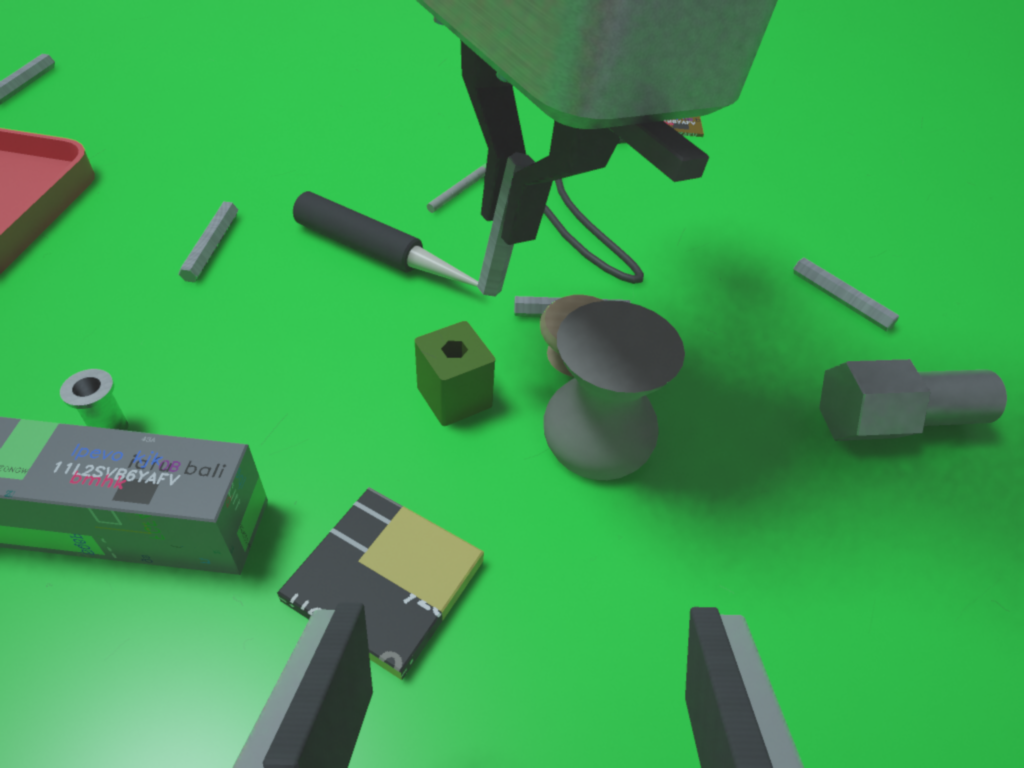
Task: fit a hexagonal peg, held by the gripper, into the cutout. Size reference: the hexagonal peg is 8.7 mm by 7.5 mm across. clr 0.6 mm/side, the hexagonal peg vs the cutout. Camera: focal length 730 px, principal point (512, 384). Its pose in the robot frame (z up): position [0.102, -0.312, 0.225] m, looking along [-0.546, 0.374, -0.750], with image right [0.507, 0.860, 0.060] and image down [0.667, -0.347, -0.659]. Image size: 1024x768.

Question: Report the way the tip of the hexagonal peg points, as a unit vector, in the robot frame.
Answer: [-0.04, -0.16, -0.99]

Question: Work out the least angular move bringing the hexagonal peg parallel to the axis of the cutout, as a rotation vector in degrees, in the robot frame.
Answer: [9, -2, 0]

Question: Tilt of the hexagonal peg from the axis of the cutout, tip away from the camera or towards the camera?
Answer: towards

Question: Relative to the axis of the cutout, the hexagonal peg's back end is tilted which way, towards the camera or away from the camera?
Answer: away

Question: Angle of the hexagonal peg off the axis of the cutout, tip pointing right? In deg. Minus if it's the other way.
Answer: -9

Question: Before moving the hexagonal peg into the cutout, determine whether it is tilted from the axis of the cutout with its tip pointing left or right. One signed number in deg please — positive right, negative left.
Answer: -9

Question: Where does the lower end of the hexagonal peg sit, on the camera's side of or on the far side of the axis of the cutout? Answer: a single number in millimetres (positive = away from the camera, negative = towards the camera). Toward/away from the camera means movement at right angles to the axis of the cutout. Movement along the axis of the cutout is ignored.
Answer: +6.2

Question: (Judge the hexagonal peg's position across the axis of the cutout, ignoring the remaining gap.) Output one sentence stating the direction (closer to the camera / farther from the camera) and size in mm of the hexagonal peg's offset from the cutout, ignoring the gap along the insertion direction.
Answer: The hexagonal peg is 6.2 mm farther from the camera.
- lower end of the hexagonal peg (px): (489, 289)
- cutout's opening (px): (454, 349)
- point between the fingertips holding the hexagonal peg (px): (507, 226)
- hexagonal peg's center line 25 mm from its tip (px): (504, 229)
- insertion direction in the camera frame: [-0.06, 0.66, 0.75]
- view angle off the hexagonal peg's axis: 52°
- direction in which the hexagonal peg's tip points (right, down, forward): [-0.22, 0.68, 0.70]
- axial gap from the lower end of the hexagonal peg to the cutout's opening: 23.7 mm
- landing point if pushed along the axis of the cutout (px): (486, 338)
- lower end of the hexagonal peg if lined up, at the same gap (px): (454, 300)
